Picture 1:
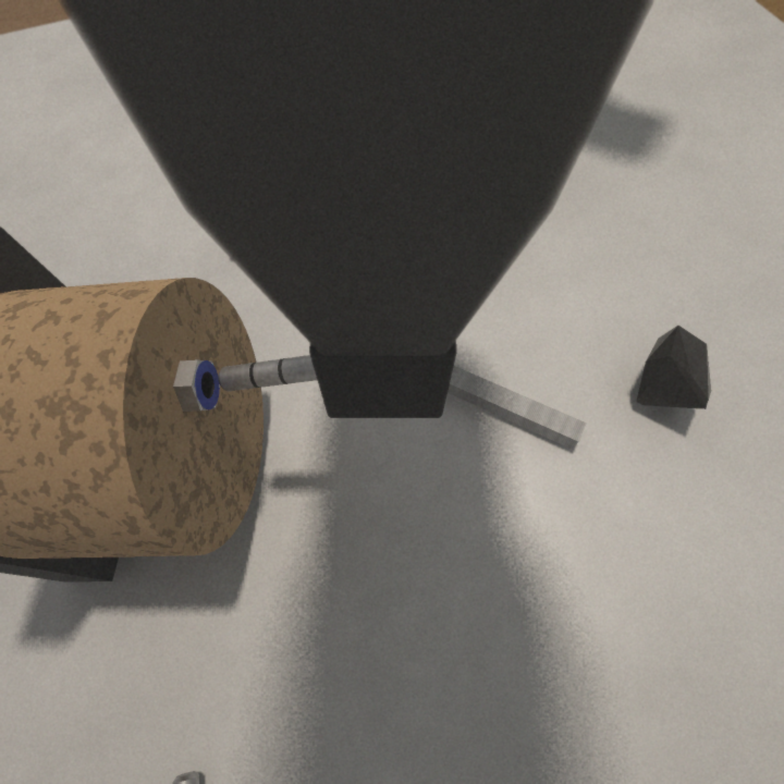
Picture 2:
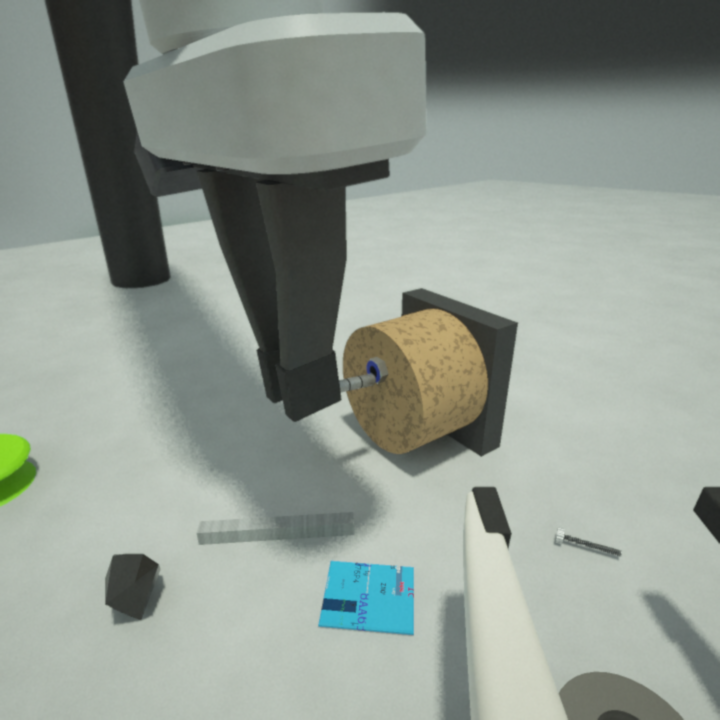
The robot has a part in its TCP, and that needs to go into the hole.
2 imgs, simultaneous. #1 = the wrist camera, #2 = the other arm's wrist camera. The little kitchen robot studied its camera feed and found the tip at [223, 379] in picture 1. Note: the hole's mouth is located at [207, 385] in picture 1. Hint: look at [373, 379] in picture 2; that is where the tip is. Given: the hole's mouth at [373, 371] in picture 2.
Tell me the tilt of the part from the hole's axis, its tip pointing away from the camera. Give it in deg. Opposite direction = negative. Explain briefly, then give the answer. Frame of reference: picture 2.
If it were straight, the part would be seen about 58° from end-on
It's seen about 54° from end-on
Its tail end leans 58 - 54 = 4° toward the camera, so its tip points away from the camera
Answer: +4
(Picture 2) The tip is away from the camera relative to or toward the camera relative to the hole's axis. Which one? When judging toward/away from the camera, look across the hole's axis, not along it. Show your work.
Picture 2: tip at [373, 379], hole at [373, 371]
Picture 1: tip at [223, 379], hole at [207, 385]
Let g be the gap along the axis, d the offset away from picture 2's camera, and s the offset downward in picture 2
s ≈ 3.8 mm
In picture 2 it looks 1.3 mm out along the axis: 0.84 g + 0.54 d = 1.3
In picture 1 it looks -1.2 mm across the axis (down is positive): 1.0 d - 0.05 s = -1.2
Solving: g = 2.2 mm, d = -1.0 mm
Answer: Toward
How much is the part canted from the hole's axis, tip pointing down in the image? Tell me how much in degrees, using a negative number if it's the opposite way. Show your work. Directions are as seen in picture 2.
Tip at [373, 379]
10 mm back along its center line: [357, 382]
If it were straight, that would be at [357, 384]
The difference has a component of 1.9 px up in the image
At about 1.95 px/mm, that's 1.9 / 1.95 = 1.0 mm
Its tail end leans asin(1.0 / 10) = 6° that way, so its tip points down in the image
Answer: +6
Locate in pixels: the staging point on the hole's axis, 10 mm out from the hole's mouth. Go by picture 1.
[247, 383]
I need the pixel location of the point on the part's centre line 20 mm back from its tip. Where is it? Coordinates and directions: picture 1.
[296, 369]
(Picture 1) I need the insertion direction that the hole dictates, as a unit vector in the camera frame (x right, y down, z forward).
[-0.99, 0.05, 0.09]
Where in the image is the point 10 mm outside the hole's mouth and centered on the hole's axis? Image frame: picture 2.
[357, 376]
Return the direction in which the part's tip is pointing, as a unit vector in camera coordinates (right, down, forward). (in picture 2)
[0.81, -0.14, 0.58]
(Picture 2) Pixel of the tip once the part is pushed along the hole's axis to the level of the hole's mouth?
[376, 378]
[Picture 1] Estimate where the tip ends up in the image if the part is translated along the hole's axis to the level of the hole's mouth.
[214, 380]
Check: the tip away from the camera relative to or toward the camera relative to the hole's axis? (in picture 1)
Away
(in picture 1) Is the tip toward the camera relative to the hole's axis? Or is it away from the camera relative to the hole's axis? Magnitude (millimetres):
Away, 3.8 mm
